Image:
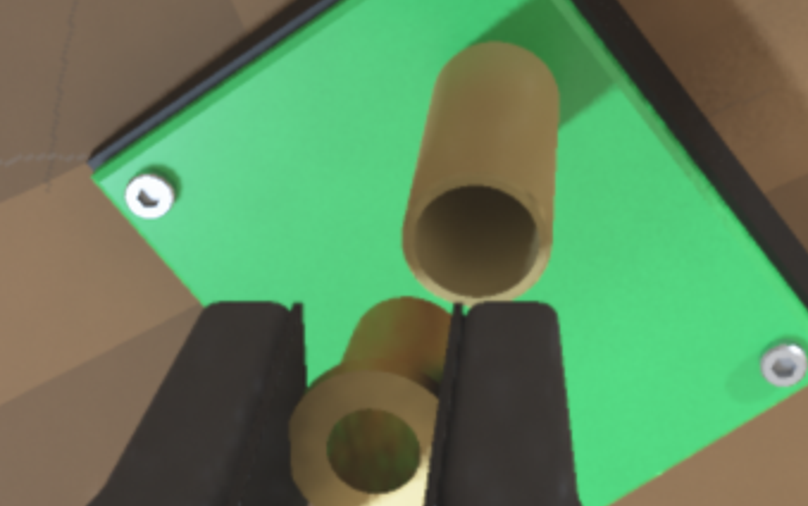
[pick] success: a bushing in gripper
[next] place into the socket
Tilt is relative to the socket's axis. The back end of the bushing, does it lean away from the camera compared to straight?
No
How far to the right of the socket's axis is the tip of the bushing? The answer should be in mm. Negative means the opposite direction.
-5
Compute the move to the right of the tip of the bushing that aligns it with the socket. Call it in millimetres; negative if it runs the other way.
5
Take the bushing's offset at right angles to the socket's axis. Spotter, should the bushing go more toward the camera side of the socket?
Yes
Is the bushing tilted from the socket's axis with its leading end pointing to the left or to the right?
right
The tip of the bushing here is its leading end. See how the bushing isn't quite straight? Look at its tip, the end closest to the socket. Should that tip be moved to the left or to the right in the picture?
Left
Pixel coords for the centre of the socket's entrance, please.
(476, 242)
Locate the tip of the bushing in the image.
(409, 350)
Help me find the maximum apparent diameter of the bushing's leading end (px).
119
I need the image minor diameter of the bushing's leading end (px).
106
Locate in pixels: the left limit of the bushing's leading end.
(351, 339)
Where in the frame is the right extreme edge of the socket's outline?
(538, 251)
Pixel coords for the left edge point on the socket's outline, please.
(414, 232)
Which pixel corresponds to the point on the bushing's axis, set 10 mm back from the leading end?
(388, 409)
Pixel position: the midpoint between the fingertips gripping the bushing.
(382, 394)
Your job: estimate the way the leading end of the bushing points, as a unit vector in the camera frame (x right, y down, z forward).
[0.07, -0.22, 0.97]
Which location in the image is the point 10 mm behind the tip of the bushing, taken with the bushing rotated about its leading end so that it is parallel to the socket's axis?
(397, 415)
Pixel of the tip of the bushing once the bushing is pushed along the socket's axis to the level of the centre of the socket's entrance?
(423, 275)
